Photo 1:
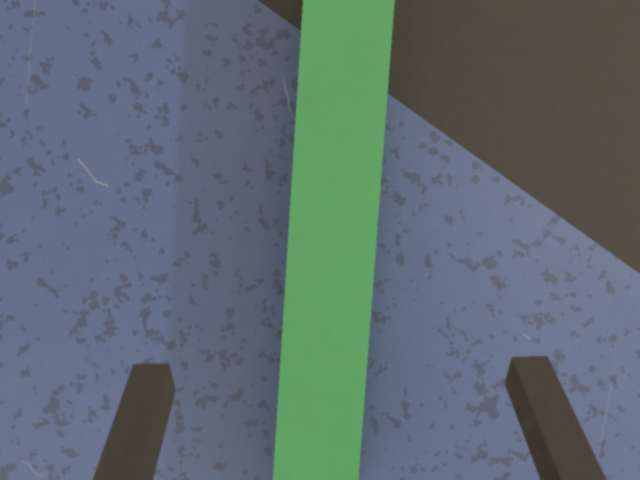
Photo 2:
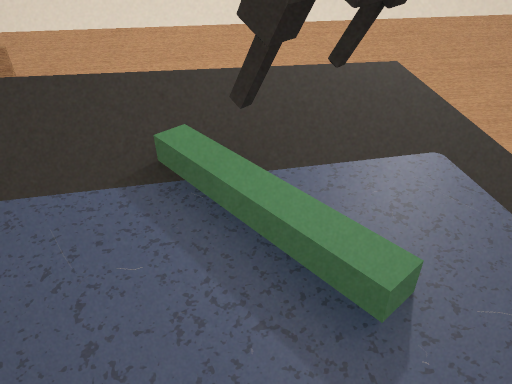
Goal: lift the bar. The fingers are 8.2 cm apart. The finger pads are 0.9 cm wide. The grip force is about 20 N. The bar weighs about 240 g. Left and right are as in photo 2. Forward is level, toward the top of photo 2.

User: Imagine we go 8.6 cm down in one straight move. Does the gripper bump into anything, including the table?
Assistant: No.
